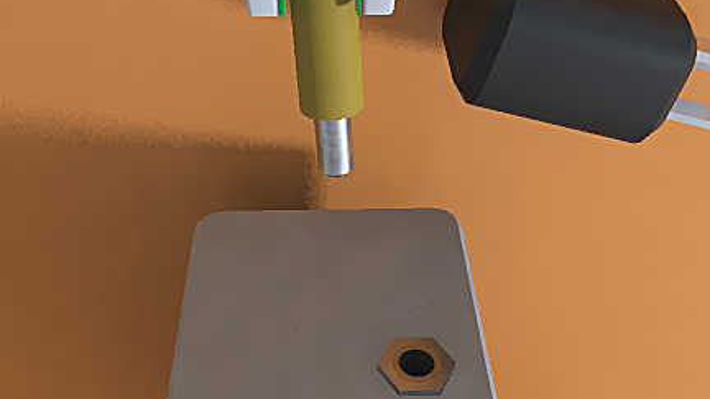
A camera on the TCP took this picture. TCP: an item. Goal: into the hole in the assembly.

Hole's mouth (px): (416, 363)
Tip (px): (336, 170)
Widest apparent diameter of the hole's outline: 36 px
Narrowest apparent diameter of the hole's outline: 27 px
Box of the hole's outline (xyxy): [398, 349, 434, 377]
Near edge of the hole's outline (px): (417, 377)
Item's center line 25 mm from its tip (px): (324, 16)
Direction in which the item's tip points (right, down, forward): [0.07, 0.90, 0.42]
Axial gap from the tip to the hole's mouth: 34 mm
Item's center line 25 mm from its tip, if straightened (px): (335, 22)
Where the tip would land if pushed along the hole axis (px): (338, 336)
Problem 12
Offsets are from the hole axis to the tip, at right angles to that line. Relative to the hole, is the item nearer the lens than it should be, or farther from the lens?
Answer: Farther
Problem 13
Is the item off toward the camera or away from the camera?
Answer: away from the camera
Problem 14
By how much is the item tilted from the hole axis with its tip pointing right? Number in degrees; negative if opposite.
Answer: 4
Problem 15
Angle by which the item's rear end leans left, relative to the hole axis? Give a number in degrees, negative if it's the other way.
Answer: 4
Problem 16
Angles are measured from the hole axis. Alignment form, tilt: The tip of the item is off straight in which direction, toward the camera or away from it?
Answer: The tip is off straight by 4° toward the camera.
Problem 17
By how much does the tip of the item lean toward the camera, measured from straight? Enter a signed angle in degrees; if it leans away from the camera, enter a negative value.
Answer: 4°
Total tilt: 6 degrees
